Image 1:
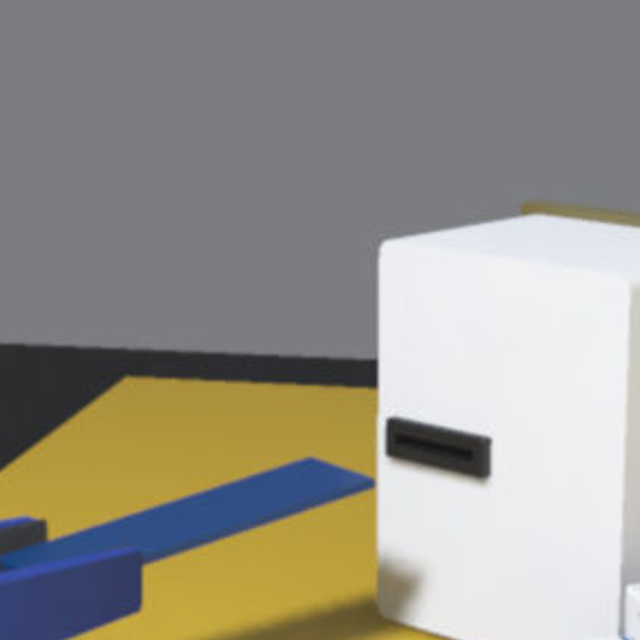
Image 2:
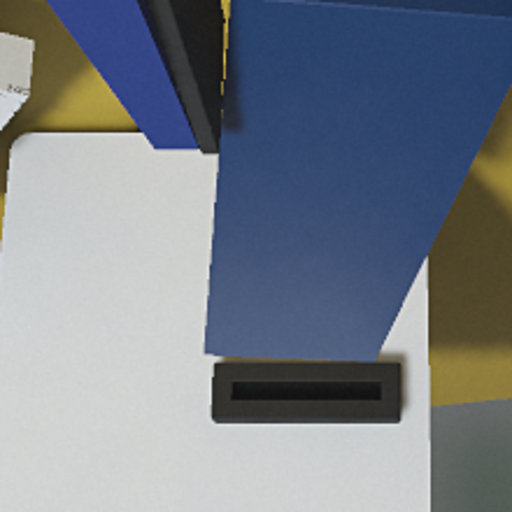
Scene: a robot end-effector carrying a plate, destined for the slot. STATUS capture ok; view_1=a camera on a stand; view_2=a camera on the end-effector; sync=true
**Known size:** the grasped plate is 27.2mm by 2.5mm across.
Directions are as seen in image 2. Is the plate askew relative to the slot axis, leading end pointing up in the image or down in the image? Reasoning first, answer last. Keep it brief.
Leading end at (290,351)
50 mm back along its center line: (326,219)
If it were straight, that would be at (263,259)
The difference has a component of 42.7 px up in the image
At about 7.92 px/mm, that's 42.7 / 7.92 = 5.4 mm
Its back end leans asin(5.4 / 50) = 6° that way, so its leading end points down in the image
Final answer: Down

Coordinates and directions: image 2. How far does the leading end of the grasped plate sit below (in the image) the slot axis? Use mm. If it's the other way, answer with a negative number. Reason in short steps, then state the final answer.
Leading end at (290,351), slot at (306,390)
Gap along the axis ≈ 36.1 mm
Pushed straight in, it lands at (302,393)
Its miss has a component of 2.7 px down in the image
Scale that way ≈ 5.29 px/mm
Offset = 2.7 / 5.29 = 0.5 mm
Final answer: 0.5

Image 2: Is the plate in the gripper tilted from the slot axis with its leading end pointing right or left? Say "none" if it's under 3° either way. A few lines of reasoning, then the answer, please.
Leading end at (290,351)
50 mm back along its center line: (326,219)
If it were straight, that would be at (263,259)
The difference has a component of 62.2 px right
At about 8.32 px/mm, that's 62.2 / 8.32 = 7.5 mm
Its back end leans asin(7.5 / 50) = 9° that way, so its leading end points left
Final answer: Left

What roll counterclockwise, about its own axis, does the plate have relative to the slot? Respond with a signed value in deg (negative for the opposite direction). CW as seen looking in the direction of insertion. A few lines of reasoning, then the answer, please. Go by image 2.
Across its leading end, its midline runs from (203,347) to (374,354)
Matched to the slot, that would run from (203,347) to (374,354)
So it's rolled about 0°
Final answer: 0
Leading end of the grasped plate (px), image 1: (343,471)
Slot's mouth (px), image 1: (432,448)
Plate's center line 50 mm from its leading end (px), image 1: (184,523)
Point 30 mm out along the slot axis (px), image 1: (356,468)
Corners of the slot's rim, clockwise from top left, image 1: (394,433), (472,451), (472,463), (394,445)
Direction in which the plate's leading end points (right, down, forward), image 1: [0.80, -0.26, 0.54]
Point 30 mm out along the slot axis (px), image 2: (297,356)
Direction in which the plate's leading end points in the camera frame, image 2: [-0.15, 0.41, 0.90]
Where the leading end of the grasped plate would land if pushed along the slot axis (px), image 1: (435,446)
